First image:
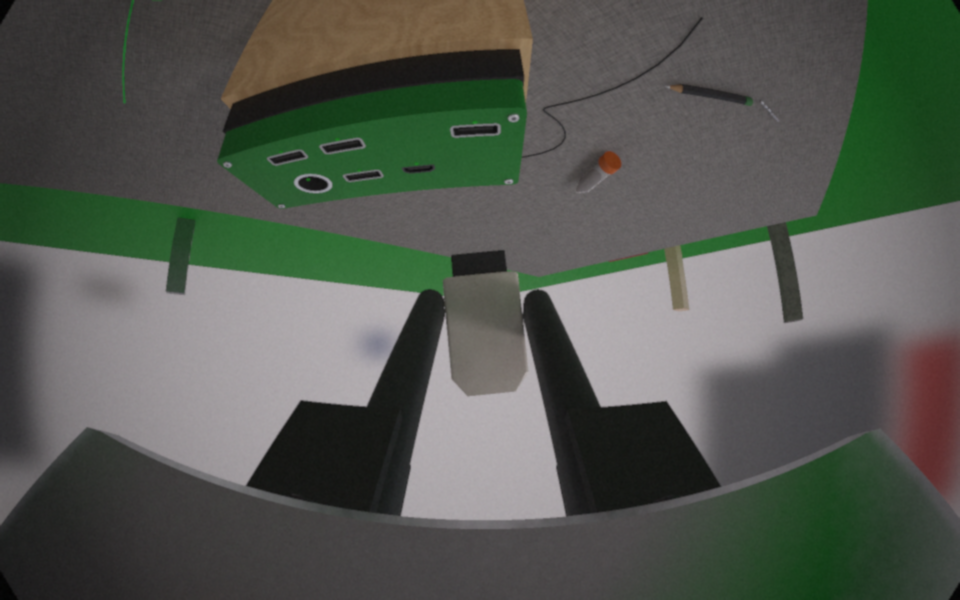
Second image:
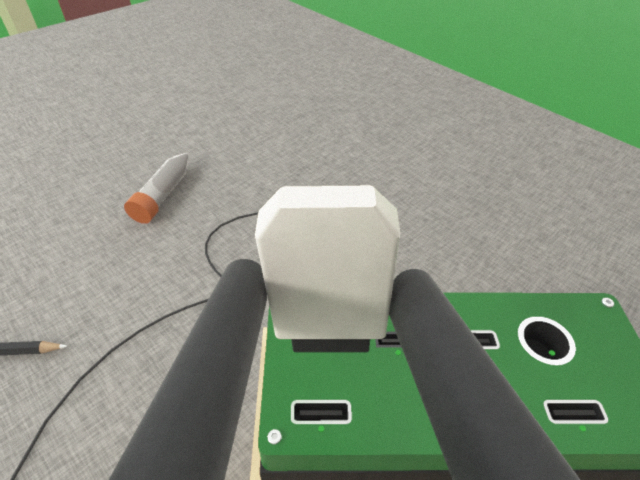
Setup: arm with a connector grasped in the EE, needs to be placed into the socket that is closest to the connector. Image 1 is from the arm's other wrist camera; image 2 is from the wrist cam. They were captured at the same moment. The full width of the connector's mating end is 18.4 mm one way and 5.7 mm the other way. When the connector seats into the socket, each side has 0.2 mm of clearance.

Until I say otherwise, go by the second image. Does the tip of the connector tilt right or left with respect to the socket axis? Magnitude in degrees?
3° right
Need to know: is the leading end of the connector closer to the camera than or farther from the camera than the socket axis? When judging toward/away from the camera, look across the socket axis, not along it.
closer
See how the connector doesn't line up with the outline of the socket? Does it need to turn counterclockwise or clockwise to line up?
counterclockwise
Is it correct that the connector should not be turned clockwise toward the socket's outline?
Yes
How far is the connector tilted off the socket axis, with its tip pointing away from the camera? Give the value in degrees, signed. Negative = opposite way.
0
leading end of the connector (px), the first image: (477, 254)
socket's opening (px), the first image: (475, 130)
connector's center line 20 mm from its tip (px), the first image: (483, 311)
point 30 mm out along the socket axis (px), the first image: (478, 191)
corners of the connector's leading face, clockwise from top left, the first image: (450, 254), (504, 249), (503, 254), (452, 259)
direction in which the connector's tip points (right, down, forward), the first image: [-0.10, -0.98, 0.17]
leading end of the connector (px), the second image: (330, 342)
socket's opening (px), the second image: (321, 411)
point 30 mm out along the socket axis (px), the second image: (323, 371)
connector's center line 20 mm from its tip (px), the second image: (329, 293)
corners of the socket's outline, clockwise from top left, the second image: (294, 403), (347, 403), (348, 420), (293, 420)
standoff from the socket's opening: 58 mm
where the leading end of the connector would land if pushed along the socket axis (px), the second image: (323, 430)
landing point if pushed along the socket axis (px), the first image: (472, 121)
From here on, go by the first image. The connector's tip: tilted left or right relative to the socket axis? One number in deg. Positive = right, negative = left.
-3
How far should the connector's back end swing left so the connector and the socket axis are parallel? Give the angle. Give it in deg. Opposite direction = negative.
+3
